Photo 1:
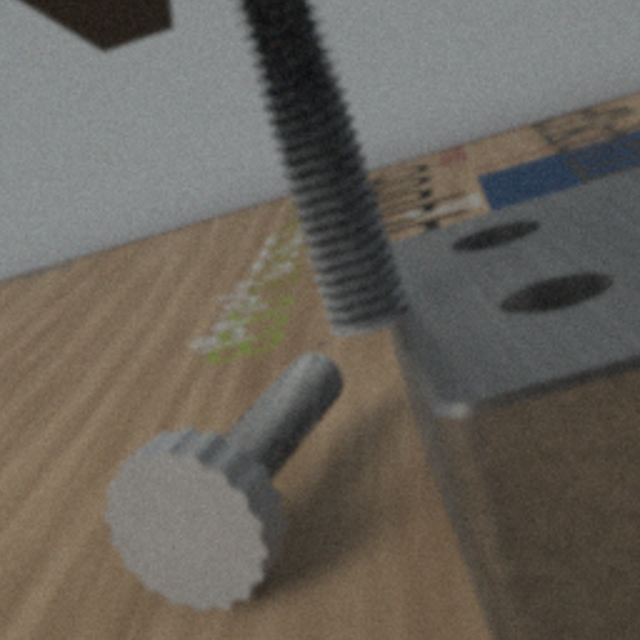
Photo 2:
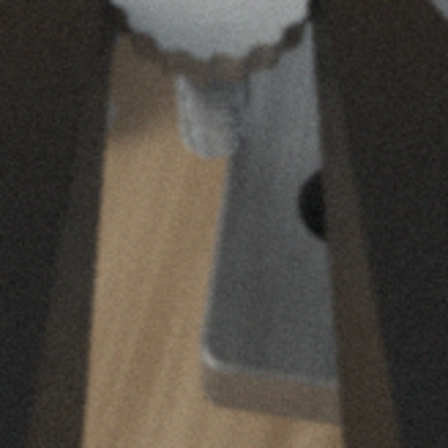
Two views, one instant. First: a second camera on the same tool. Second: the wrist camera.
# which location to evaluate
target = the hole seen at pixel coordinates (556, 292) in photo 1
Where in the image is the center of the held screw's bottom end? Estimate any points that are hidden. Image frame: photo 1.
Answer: (370, 322)
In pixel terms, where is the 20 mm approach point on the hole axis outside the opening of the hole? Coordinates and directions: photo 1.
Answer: (497, 67)
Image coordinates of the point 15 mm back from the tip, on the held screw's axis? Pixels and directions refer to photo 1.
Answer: (325, 170)
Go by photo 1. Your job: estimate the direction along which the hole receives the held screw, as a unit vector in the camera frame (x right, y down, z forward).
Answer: [0.31, 0.93, 0.21]
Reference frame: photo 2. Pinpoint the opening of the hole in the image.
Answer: (339, 205)
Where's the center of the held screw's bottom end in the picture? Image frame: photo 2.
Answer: (213, 128)
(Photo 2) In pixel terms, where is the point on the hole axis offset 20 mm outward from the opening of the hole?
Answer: (358, 145)
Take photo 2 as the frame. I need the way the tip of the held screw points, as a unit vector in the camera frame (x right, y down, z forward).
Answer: [0.00, 0.45, 0.89]
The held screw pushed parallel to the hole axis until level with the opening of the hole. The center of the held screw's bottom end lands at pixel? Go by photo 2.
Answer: (213, 128)
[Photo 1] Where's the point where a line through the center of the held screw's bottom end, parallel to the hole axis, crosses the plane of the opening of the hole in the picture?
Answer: (371, 323)
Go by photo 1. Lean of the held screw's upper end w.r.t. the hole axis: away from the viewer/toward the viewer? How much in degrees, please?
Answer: 0°
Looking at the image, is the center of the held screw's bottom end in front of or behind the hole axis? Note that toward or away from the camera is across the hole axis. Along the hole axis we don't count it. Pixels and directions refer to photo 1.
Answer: Behind
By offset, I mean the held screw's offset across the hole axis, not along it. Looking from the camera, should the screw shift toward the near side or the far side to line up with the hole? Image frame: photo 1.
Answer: Near side
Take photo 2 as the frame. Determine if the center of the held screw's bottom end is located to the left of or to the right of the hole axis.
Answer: Left
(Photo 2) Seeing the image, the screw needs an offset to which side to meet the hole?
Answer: The right
